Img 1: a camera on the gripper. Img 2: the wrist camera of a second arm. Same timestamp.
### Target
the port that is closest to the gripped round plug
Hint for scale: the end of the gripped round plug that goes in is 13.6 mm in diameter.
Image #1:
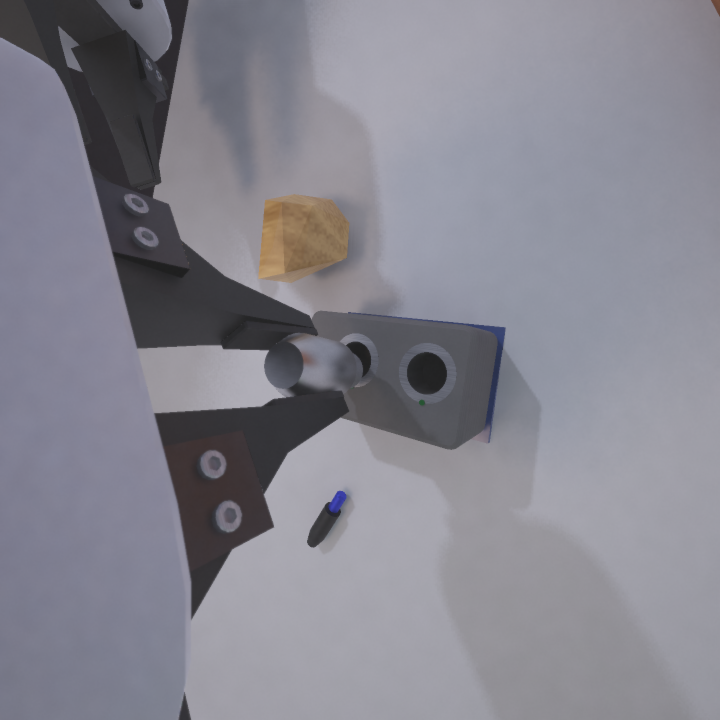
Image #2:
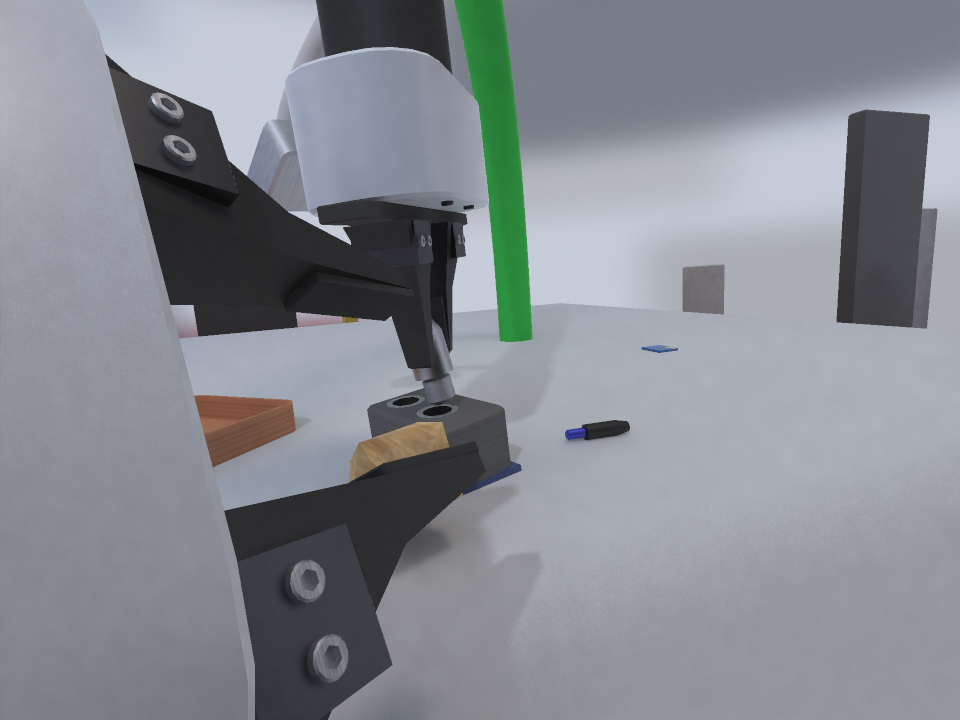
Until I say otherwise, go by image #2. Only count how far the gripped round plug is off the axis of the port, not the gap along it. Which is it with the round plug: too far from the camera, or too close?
Too far from the camera, 1.9 mm.

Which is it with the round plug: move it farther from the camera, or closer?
Move it closer to the camera, 1.9 mm.

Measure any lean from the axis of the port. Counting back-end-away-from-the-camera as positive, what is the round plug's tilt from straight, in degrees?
5 degrees

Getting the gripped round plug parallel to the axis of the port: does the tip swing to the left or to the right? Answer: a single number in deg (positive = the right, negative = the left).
-9

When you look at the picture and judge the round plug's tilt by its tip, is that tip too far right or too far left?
The tip is too far right.

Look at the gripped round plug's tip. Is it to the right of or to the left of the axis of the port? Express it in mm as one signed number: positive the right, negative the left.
3.4

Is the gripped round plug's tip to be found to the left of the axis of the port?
No
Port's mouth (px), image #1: (355, 360)
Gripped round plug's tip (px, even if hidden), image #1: (347, 370)
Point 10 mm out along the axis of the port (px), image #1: (339, 360)
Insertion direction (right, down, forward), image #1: [0.55, 0.01, 0.84]
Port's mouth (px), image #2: (437, 410)
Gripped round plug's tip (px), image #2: (443, 401)
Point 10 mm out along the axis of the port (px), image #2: (434, 390)
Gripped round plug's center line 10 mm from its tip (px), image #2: (437, 382)
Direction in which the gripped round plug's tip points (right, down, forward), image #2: [0.28, 0.95, 0.14]
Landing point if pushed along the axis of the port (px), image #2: (444, 408)
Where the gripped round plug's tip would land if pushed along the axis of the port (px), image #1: (353, 370)

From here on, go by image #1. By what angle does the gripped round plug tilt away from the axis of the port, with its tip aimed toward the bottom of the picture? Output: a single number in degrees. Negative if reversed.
3

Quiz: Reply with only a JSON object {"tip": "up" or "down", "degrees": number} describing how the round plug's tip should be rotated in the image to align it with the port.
{"tip": "up", "degrees": 3}
